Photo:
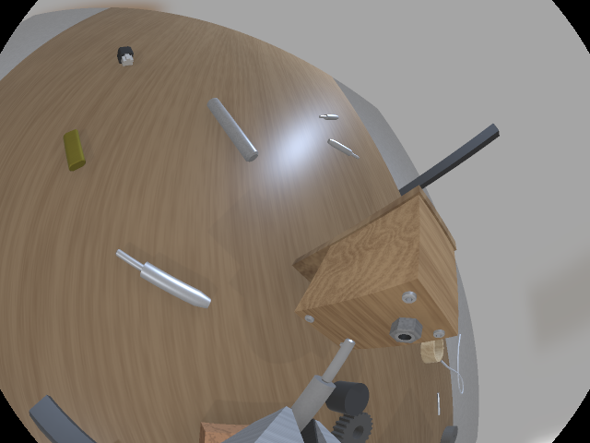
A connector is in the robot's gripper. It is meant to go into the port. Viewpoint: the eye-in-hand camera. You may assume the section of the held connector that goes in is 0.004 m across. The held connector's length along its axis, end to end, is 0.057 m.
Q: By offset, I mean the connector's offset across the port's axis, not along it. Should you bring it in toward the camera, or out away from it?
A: In toward the camera
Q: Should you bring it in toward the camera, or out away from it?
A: In toward the camera
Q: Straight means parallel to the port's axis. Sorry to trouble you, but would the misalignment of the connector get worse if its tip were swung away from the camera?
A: No
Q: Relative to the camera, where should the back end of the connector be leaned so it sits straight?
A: Toward the camera
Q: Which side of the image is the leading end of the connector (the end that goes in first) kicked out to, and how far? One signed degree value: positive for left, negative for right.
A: -11.8°
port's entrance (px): [404, 337]
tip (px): [351, 339]
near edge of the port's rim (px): [406, 334]
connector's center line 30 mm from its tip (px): [307, 405]
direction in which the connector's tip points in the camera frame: [0.52, -0.80, 0.32]
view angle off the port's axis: 64.1 deg
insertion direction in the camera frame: [0.45, -0.56, 0.69]
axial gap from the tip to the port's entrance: 2.5 mm
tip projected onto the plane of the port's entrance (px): [353, 334]
